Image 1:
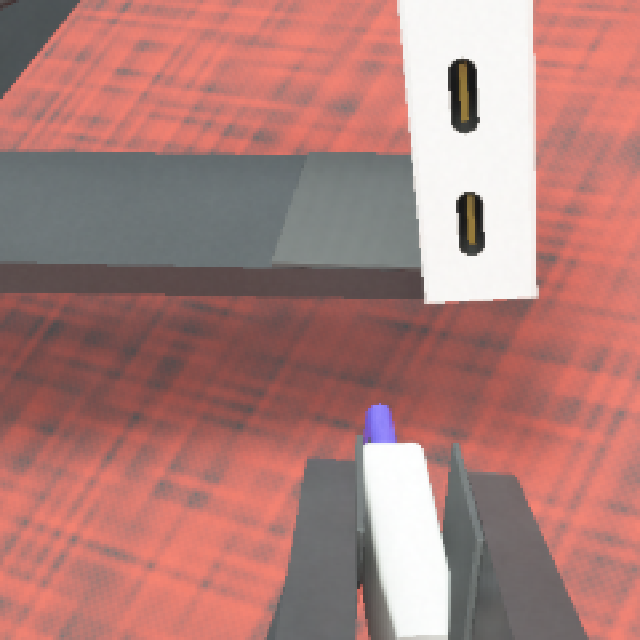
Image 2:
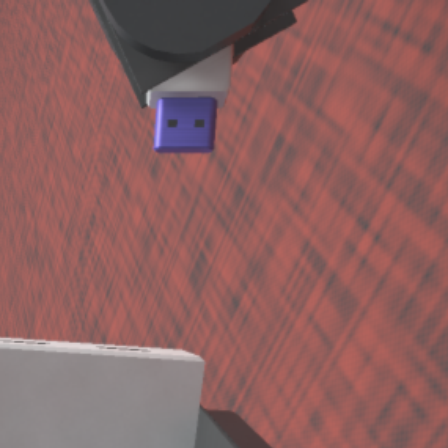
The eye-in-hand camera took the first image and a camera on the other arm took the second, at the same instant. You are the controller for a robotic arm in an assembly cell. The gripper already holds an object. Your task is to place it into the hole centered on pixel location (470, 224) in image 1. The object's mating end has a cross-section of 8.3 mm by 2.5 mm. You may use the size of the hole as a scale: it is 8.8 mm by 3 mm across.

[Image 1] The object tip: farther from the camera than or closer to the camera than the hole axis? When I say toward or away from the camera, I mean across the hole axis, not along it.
farther

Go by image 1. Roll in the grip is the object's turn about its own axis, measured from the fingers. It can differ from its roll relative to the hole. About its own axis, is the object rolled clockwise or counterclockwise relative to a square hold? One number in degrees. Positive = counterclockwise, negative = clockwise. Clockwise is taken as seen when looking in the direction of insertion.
0

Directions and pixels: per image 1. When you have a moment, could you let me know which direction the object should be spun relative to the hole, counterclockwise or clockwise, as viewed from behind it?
Counterclockwise

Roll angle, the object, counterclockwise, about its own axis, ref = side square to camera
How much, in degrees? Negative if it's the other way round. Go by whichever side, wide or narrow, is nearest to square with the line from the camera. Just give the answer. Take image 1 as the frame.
-13

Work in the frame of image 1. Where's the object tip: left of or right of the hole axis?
left

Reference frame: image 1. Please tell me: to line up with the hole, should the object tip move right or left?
right

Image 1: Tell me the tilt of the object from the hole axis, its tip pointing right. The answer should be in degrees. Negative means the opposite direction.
-10

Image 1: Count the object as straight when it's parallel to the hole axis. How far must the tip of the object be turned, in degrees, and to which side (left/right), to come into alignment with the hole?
10 degrees, right
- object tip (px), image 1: (375, 432)
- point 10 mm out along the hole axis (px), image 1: (470, 281)
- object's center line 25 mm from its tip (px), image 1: (410, 620)
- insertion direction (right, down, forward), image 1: [0.06, -0.78, 0.62]
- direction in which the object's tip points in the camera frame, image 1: [-0.11, -0.76, 0.63]
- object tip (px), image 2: (183, 150)
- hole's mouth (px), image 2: (123, 348)
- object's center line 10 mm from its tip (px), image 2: (188, 78)
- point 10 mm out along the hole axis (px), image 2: (130, 284)
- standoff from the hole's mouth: 0.0287 m
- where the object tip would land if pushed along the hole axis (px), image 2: (160, 356)
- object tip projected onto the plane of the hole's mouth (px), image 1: (386, 256)

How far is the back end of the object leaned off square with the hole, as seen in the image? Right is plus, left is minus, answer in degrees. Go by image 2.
-2°

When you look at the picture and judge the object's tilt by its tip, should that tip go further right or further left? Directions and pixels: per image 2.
The tip should go further left.
